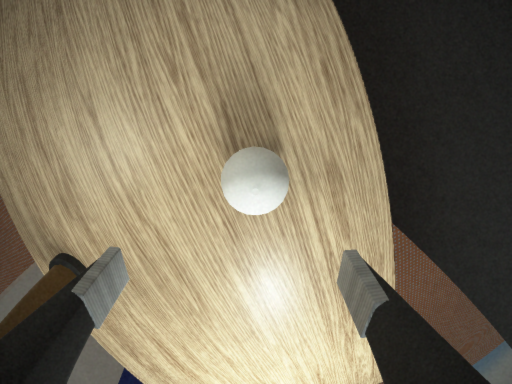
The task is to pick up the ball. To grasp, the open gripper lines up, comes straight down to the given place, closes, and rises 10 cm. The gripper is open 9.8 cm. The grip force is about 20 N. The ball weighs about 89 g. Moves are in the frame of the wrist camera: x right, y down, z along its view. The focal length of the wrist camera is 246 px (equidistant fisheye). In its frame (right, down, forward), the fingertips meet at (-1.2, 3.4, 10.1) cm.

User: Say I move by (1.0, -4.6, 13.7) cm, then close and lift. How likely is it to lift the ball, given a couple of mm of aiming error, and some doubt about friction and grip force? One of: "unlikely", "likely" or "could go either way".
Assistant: likely

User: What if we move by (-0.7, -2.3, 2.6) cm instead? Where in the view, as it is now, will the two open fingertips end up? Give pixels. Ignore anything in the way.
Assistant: (134, 210) and (313, 211)

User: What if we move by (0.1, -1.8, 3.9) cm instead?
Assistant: (156, 218) and (321, 218)

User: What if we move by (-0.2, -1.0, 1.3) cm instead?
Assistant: (133, 238) and (328, 240)

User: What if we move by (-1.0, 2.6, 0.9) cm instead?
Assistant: (123, 303) and (309, 311)
